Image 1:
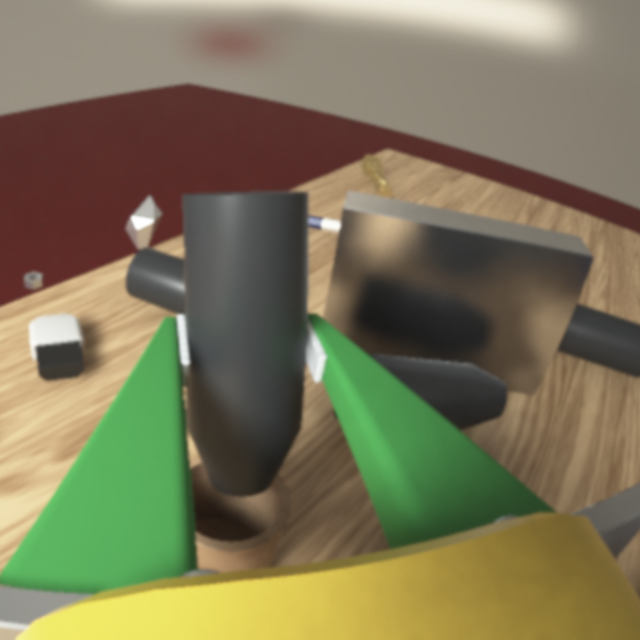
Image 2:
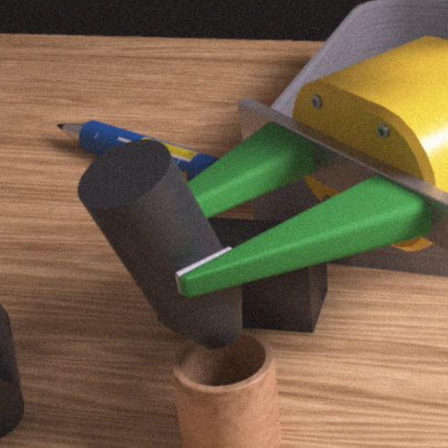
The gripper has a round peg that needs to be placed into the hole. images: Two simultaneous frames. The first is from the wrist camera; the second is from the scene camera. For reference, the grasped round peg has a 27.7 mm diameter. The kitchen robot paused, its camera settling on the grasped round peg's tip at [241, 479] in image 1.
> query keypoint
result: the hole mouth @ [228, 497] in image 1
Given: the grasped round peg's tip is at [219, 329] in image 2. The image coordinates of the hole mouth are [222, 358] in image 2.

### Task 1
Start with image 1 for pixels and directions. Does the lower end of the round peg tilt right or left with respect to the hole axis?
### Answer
Right
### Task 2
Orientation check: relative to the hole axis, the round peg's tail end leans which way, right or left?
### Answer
Left
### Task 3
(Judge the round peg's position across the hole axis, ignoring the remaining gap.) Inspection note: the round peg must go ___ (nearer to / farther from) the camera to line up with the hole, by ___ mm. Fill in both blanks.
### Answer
Farther from, 0.7 mm
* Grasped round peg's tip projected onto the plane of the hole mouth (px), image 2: [222, 353]
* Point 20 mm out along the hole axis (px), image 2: [216, 308]
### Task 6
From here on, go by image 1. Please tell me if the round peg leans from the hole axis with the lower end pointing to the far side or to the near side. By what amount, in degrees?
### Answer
19.6° to the near side
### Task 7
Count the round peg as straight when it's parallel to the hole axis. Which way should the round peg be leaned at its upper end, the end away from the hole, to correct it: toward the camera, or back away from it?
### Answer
Toward the camera
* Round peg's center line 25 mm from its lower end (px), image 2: [189, 280]
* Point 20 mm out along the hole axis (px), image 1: [237, 451]
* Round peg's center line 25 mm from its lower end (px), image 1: [245, 391]
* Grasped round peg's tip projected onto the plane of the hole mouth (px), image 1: [237, 500]
